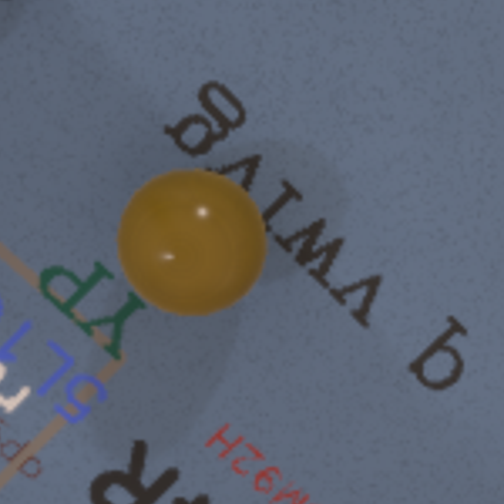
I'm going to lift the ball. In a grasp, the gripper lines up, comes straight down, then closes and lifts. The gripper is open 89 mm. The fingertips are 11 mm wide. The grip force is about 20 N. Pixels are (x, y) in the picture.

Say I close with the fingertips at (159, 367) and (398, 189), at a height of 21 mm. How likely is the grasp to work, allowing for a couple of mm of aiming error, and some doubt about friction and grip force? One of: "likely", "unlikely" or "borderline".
unlikely
